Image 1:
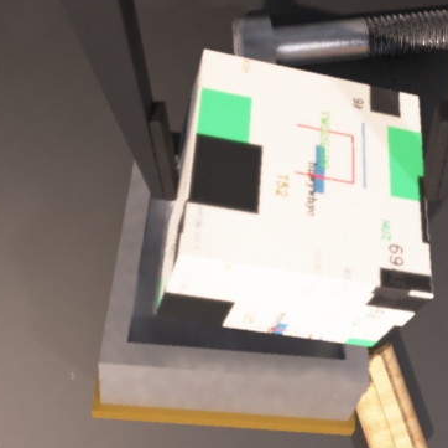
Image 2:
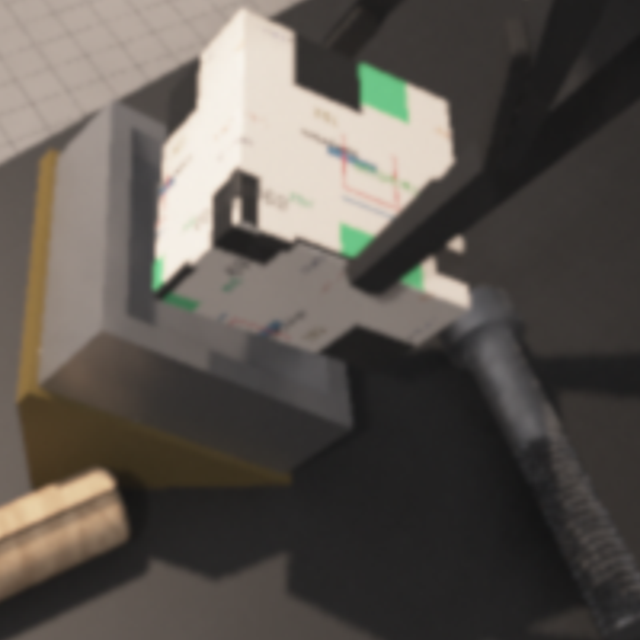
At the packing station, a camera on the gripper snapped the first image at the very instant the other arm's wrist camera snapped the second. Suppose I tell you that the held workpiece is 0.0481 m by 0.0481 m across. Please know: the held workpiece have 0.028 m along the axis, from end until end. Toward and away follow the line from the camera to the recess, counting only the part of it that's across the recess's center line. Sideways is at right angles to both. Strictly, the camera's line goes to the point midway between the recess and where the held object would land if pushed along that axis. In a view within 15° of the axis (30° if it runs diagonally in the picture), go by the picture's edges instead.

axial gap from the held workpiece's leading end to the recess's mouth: 16.9 mm
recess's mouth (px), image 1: (243, 258)
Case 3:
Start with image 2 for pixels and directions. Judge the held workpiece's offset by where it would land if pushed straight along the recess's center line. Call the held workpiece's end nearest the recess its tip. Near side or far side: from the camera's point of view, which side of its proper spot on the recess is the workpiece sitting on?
Near side
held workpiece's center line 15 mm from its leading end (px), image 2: (312, 191)
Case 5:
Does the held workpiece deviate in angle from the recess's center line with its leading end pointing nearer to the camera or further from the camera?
further
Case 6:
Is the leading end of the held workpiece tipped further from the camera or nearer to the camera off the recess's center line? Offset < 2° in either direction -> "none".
further
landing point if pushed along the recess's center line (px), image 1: (265, 271)
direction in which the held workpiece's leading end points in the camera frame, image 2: [-0.52, 0.53, 0.67]
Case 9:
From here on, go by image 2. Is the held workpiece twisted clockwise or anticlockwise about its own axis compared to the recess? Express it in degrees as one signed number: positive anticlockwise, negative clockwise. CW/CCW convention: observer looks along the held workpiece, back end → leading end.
0
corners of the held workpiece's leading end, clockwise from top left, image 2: (168, 93), (362, 173), (373, 373), (152, 299)
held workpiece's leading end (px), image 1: (275, 232)
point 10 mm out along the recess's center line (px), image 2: (258, 233)
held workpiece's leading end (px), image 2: (268, 229)
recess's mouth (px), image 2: (228, 258)
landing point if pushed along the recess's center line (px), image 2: (217, 274)
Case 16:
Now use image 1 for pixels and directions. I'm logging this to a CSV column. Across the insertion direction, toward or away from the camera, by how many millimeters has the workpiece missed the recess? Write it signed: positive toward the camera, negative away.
2.2
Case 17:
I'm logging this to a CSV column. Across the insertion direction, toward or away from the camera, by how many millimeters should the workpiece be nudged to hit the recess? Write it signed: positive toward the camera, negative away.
-2.2
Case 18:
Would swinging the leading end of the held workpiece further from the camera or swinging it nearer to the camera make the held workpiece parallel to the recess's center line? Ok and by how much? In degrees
5° nearer
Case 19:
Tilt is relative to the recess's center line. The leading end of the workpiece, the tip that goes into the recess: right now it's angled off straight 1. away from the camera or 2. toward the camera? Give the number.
1
